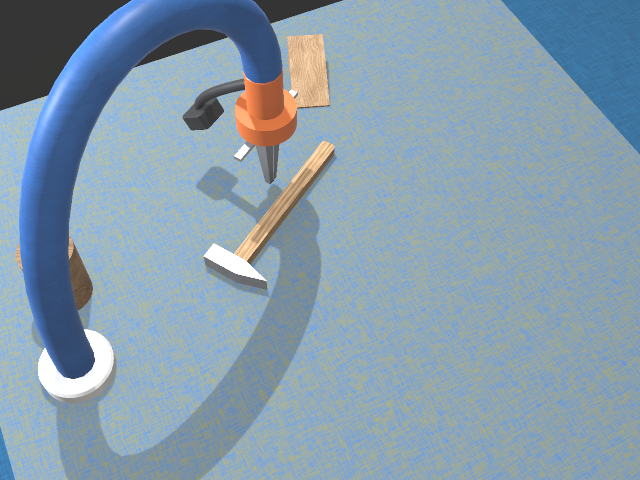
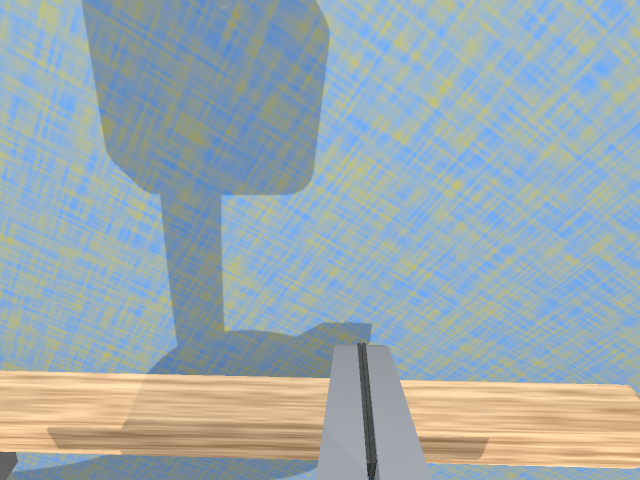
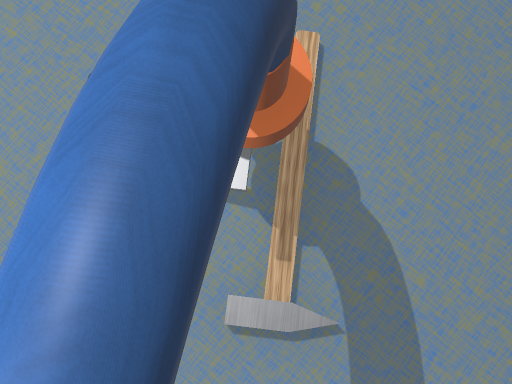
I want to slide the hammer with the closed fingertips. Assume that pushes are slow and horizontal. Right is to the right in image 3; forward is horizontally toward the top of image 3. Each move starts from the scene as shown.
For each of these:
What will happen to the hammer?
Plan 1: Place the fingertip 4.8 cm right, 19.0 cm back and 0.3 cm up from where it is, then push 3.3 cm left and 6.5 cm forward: It slides along with almost no turn.
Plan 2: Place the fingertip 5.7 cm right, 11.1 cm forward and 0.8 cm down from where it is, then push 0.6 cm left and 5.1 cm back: It slides along with almost no turn.
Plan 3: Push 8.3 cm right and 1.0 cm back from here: It slides, and turns clockwise by about 25° (seen from above).
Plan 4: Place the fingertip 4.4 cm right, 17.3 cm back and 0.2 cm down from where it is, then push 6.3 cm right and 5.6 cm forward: It slides, and turns counterclockwise by about 15° (seen from above).
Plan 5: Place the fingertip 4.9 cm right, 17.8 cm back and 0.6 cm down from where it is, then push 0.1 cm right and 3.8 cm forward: It slides, and turns counterclockwise by about 25° (seen from above).
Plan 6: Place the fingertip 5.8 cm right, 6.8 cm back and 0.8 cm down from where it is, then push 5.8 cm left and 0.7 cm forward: It slides, and turns counterclockwise by about 30° (seen from above).
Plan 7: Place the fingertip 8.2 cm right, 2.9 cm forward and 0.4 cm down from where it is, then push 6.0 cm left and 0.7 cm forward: It slides, and turns counterclockwise by about 10° (seen from above).
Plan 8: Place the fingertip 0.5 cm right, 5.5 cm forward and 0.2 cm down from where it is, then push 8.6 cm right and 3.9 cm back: It slides, and turns clockwise by about 20° (seen from above).
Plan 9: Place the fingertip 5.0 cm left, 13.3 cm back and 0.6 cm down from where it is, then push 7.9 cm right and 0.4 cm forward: It slides along with almost no turn.
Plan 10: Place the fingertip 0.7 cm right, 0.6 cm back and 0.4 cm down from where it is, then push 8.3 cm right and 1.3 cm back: It slides, and turns clockwise by about 30° (seen from above).
